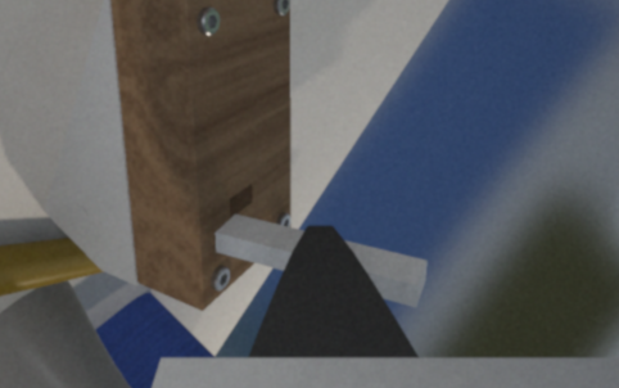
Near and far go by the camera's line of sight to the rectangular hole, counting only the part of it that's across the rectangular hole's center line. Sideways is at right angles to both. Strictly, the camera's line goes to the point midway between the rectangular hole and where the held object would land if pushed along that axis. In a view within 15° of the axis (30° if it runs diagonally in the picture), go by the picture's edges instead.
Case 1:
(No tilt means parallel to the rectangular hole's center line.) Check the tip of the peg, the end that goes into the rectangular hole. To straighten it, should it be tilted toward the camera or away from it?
Away from it
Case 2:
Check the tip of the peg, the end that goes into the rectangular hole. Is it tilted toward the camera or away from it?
Toward the camera
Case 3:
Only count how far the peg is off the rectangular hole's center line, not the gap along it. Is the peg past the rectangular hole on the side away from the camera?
No
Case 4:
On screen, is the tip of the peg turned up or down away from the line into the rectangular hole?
down
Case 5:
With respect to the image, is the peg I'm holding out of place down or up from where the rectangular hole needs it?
down
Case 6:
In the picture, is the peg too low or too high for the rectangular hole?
It's too low in the picture.
